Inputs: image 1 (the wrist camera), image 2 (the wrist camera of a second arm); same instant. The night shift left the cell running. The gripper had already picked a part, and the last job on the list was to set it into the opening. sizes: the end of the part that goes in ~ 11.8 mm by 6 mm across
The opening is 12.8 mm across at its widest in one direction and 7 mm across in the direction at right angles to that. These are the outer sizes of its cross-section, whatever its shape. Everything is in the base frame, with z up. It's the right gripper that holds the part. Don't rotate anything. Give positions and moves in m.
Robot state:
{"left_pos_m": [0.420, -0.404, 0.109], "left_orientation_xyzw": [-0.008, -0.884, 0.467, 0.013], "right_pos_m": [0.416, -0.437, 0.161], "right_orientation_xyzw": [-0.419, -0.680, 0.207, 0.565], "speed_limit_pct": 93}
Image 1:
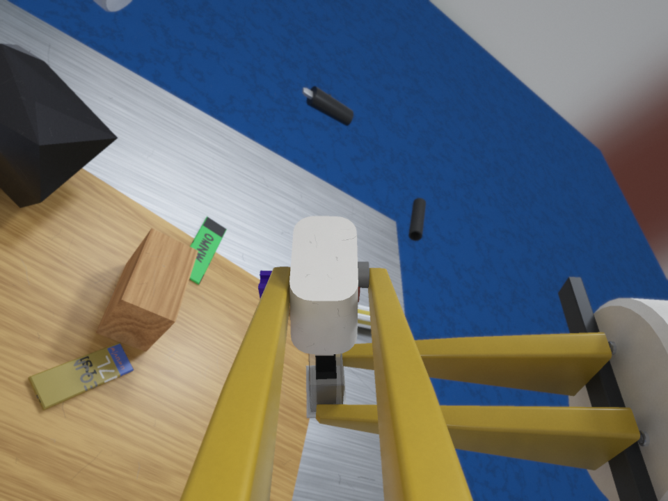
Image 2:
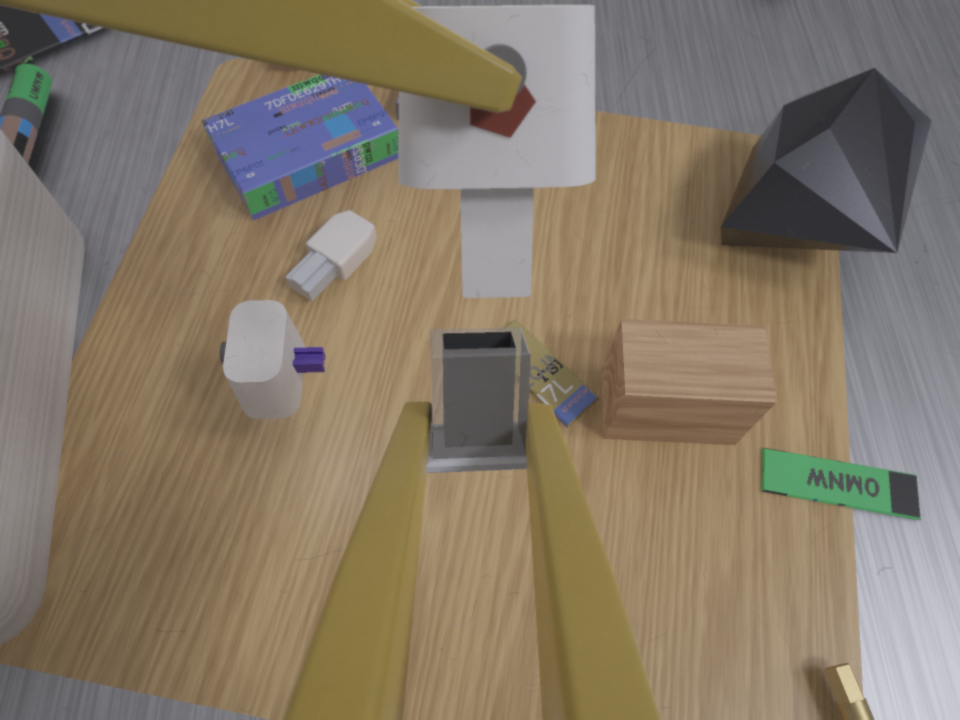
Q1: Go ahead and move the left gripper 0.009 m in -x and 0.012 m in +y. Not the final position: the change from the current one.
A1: [-0.009, 0.012, 0.000]
